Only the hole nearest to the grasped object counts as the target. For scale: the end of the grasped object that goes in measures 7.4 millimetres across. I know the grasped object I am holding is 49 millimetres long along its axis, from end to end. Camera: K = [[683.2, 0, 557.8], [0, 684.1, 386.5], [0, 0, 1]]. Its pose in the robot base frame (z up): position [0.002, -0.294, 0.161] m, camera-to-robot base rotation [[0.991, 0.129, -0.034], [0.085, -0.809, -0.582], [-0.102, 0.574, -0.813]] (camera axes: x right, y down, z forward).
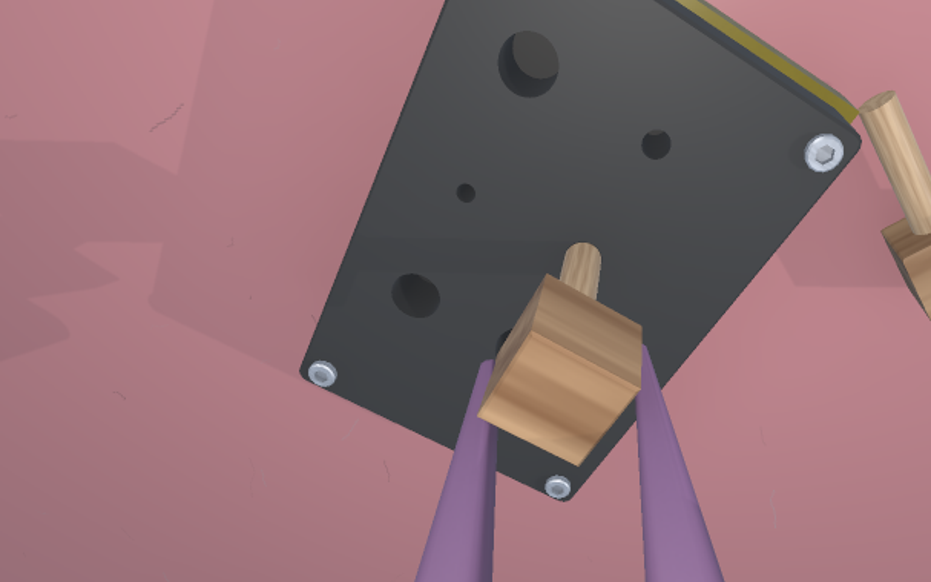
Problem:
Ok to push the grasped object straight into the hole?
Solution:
Yes. It's lined up and straight, so guide it straight in.

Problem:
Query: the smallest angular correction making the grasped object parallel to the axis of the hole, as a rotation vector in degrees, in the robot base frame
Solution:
[0, 0, 0]

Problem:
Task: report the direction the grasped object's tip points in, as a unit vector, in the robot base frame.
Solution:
[0.01, 0.00, -1.00]
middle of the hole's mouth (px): [583, 259]
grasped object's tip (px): [582, 259]
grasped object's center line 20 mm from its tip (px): [574, 307]
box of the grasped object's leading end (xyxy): [564, 242, 601, 276]
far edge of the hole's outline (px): [580, 276]
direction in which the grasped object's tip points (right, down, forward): [0.11, -0.57, 0.81]

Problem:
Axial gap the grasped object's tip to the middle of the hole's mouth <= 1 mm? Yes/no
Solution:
yes
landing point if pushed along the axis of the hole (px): [583, 259]
